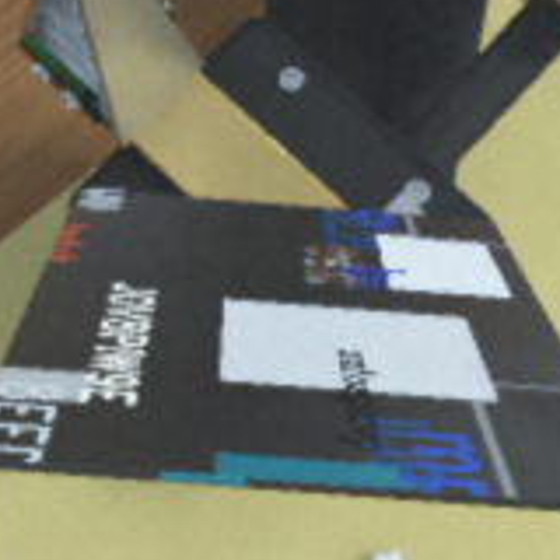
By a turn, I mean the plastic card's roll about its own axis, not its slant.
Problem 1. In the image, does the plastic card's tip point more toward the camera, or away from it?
Away
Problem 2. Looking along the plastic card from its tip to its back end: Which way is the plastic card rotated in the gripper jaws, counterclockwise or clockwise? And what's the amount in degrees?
Counterclockwise, 5°
